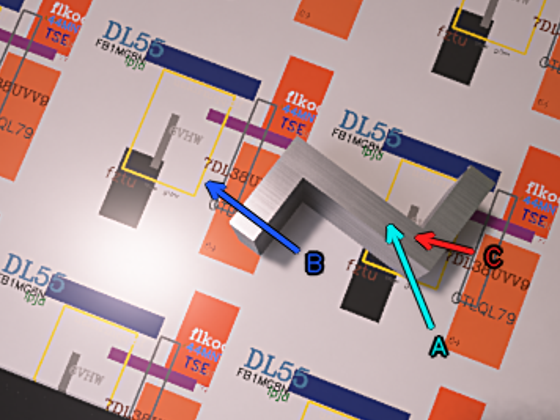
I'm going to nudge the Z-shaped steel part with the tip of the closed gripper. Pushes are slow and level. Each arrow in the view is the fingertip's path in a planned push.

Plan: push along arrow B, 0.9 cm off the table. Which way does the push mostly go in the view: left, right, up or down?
left

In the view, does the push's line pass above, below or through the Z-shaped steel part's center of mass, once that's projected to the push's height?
Below it

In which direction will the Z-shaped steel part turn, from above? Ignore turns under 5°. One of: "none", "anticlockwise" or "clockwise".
clockwise
